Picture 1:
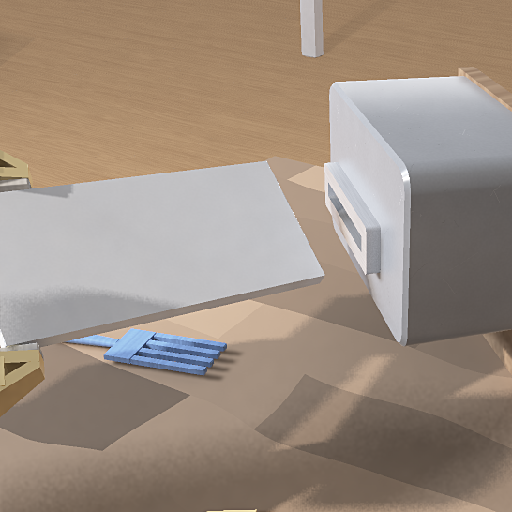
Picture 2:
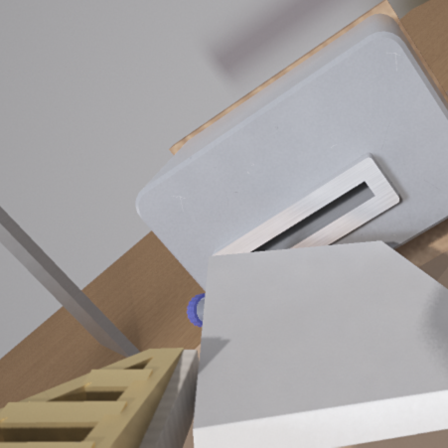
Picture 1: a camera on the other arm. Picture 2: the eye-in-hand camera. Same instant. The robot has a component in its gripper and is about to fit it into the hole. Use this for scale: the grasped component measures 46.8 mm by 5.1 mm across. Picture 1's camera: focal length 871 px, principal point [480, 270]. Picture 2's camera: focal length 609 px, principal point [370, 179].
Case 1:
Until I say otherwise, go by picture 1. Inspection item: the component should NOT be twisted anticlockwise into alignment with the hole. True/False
False
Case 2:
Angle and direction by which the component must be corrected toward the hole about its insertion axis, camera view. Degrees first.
33.1° counterclockwise
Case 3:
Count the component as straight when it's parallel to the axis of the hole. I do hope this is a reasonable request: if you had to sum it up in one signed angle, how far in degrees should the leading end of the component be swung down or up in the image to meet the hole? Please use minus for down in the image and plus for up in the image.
-3.6°
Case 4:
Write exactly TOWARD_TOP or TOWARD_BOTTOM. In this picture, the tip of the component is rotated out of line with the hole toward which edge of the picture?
TOWARD_TOP
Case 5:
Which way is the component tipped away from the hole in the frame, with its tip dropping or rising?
rising
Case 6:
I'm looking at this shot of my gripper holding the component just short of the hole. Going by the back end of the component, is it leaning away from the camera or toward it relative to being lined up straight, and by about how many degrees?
Toward the camera, 20.2°
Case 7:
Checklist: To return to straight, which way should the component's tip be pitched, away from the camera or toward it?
The tip should be pitched 20.2° toward the camera.
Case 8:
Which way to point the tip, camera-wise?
Toward the camera.
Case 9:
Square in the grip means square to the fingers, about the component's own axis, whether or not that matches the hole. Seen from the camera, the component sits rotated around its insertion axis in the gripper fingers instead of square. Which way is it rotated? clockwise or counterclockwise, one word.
counterclockwise
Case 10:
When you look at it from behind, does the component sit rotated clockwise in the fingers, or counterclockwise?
counterclockwise
